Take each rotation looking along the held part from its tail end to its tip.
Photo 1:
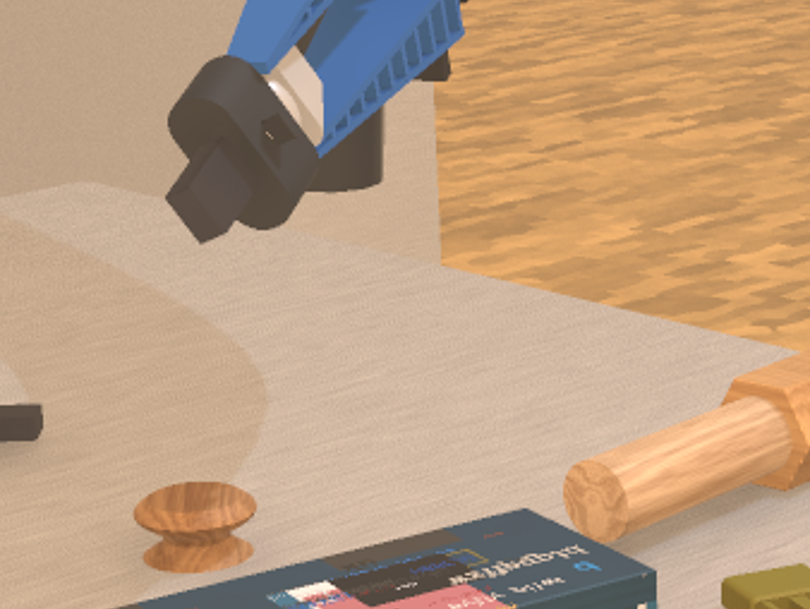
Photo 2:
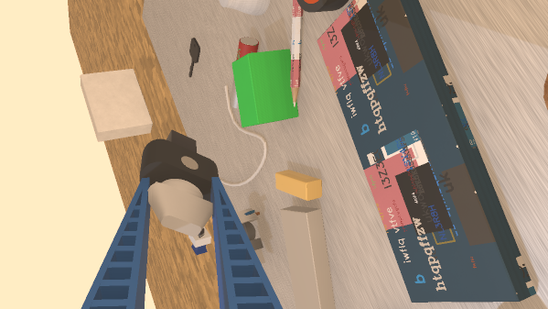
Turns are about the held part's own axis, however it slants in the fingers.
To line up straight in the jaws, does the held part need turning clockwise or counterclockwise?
Counterclockwise
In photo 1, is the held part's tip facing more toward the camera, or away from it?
Toward
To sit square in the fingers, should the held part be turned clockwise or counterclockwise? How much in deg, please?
Counterclockwise, 27°
